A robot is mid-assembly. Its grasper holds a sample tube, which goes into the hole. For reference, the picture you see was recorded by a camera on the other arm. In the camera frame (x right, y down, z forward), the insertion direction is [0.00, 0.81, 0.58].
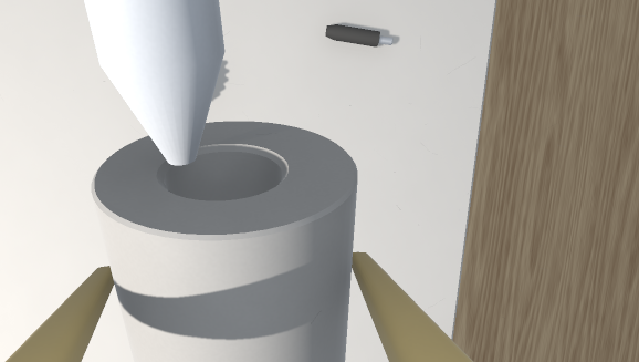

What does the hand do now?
Swing the sample tube's back end 2° to the right, pivoting on its tip. Shift the sample tube 9.1 mm to the right and 6.4 mm nearer to the camera. Then push it straight in.
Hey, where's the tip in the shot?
(181, 159)
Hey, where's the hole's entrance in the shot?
(223, 169)
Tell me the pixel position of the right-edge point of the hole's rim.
(281, 164)
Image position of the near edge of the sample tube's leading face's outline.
(182, 165)
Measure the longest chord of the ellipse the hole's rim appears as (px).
119 px
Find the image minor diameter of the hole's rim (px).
51 px
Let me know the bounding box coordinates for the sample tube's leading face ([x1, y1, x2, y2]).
[167, 154, 195, 165]
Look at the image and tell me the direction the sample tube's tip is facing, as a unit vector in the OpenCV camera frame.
[0.04, 0.82, 0.56]
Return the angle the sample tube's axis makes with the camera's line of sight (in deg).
68°
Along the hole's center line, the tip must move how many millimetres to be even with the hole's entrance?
0.3 mm
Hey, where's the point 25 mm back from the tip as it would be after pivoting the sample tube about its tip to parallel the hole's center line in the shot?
(166, 46)
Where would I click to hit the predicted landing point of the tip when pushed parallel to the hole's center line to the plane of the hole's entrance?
(182, 161)
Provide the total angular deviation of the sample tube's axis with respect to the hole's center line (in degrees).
3°
